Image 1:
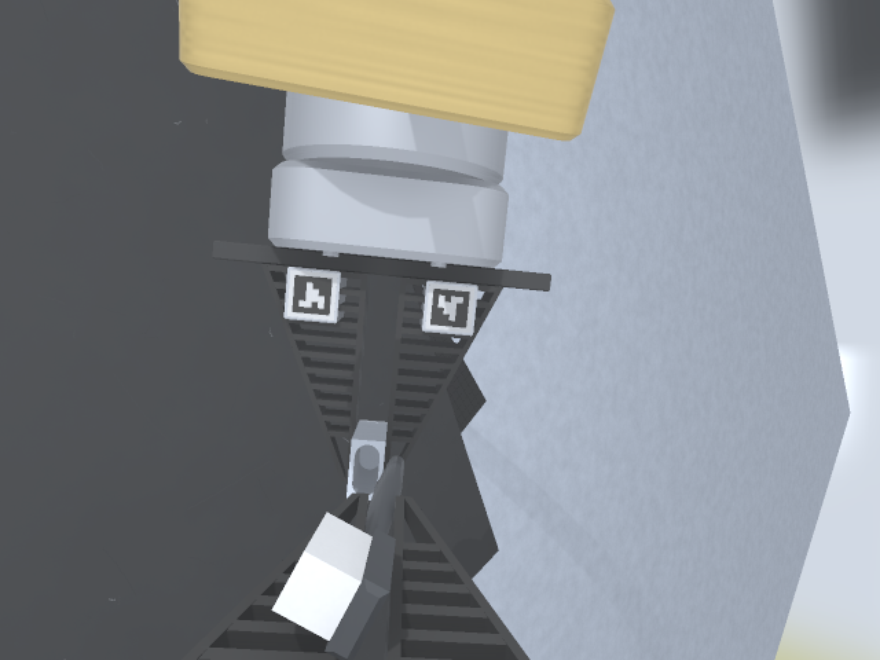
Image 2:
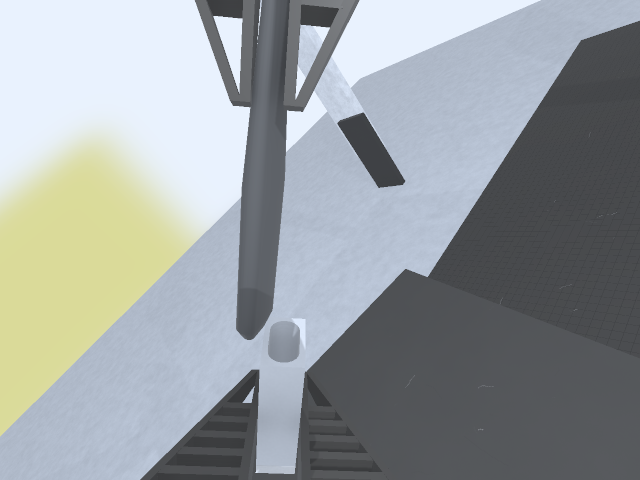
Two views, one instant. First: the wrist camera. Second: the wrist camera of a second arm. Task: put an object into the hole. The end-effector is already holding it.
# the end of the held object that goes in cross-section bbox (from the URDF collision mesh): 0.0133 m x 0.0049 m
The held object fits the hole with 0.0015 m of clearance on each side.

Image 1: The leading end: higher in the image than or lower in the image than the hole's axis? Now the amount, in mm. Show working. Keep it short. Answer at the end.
Leading end at (390, 473), hole at (366, 470)
Gap along the axis ≈ 3.2 mm
Pushed straight in, it lands at (390, 470)
Its miss has a component of 1.0 px toward the bottom of the picture
Scale that way ≈ 3.11 px/mm
Offset = 1.0 / 3.11 = 0.3 mm
Answer: 0.3 mm lower
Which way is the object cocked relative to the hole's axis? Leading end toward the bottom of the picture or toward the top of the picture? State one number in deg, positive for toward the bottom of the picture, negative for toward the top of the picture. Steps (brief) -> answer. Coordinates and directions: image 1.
Leading end at (390, 473)
50 mm back along its center line: (381, 514)
If it were straight, that would be at (387, 527)
The difference has a component of 12.5 px toward the top of the picture
At about 4.32 px/mm, that's 12.5 / 4.32 = 2.9 mm
Its rear end leans asin(2.9 / 50) = 3° that way, so its leading end points toward the bottom of the picture
Answer: 3
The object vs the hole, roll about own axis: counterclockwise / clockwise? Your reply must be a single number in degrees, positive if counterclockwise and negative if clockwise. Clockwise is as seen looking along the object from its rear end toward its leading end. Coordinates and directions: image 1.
-24
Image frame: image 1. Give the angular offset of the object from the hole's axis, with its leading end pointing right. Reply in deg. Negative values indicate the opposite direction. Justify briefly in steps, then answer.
Leading end at (390, 473)
50 mm back along its center line: (381, 514)
If it were straight, that would be at (387, 527)
The difference has a component of 6.5 px left
At about 4.34 px/mm, that's 6.5 / 4.34 = 1.5 mm
Its rear end leans asin(1.5 / 50) = 2° that way, so its leading end points right
Answer: 2
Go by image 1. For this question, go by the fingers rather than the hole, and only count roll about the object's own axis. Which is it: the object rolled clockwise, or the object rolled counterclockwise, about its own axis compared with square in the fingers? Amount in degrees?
24° clockwise
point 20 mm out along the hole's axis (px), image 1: (362, 487)
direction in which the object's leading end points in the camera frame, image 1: [-0.04, 0.05, 1.00]
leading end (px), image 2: (254, 329)
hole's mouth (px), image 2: (284, 340)
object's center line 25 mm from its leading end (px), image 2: (259, 245)
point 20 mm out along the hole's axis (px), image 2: (288, 274)
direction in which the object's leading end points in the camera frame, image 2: [-0.13, 0.86, 0.49]
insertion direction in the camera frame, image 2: [-0.09, 0.89, 0.44]
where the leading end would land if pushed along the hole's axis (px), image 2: (253, 339)
